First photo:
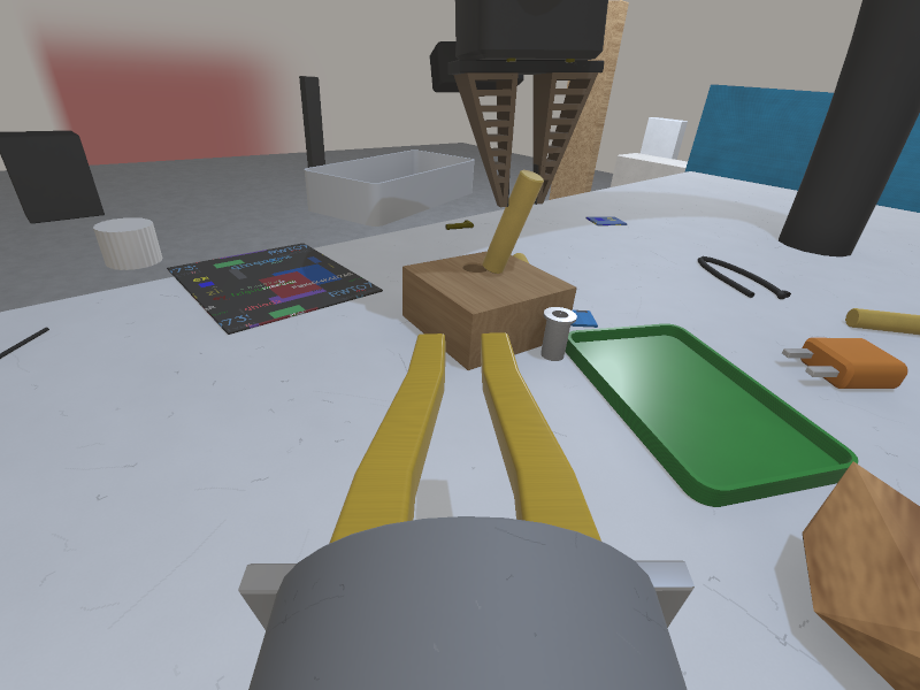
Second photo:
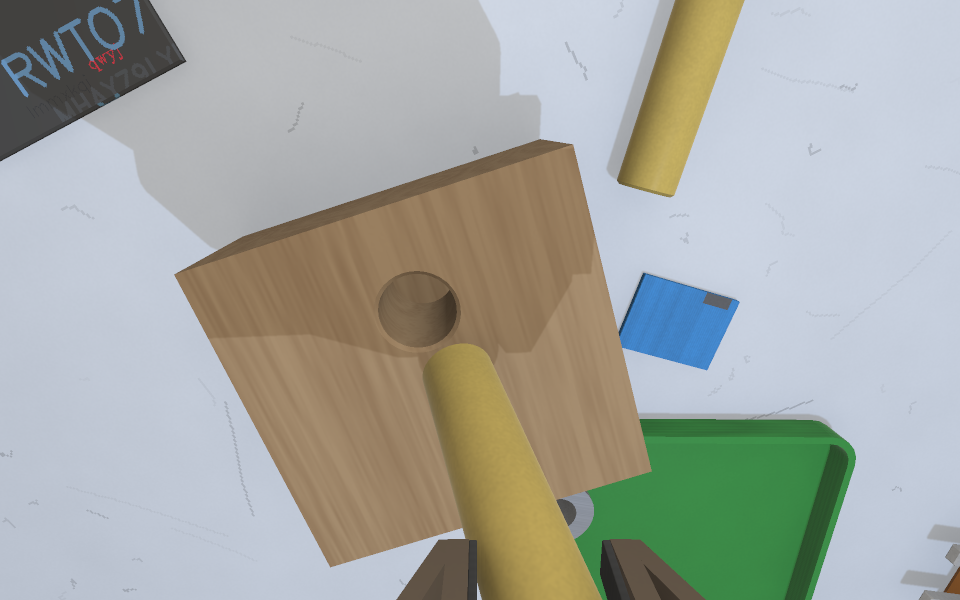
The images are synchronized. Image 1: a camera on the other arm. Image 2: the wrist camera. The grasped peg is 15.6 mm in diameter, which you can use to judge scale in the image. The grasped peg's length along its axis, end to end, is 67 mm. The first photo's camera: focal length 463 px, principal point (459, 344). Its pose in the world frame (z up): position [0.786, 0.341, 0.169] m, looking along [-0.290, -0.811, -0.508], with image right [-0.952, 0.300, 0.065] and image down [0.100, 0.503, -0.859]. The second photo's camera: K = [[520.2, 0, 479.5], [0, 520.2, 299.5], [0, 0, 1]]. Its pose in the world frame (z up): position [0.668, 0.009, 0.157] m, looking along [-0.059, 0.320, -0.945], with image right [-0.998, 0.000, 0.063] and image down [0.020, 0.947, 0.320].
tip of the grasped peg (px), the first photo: (492, 267)
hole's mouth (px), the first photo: (474, 267)
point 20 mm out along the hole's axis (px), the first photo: (477, 240)
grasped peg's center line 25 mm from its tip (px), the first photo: (506, 236)
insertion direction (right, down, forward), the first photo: [-0.06, 0.86, 0.51]
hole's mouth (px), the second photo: (417, 312)
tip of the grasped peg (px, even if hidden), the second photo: (456, 370)
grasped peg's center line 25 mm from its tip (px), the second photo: (487, 455)
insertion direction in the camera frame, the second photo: [-0.06, -0.32, 0.95]
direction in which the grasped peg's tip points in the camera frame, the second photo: [-0.26, -0.50, 0.82]
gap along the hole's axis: 4.1 mm
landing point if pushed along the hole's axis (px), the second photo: (456, 362)
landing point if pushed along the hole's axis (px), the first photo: (491, 273)
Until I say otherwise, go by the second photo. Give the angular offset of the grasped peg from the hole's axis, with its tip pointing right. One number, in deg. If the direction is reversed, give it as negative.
-12
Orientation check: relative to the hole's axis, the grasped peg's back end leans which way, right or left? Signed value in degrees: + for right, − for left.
12
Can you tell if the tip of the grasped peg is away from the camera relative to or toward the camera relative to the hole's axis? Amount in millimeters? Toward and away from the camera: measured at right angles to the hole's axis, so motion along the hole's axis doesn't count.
away, 11.7 mm
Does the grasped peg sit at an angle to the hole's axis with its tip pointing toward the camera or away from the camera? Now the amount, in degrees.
toward, 12 deg
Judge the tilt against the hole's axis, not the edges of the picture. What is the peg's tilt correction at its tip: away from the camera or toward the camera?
The tip needs 12° away from the camera.
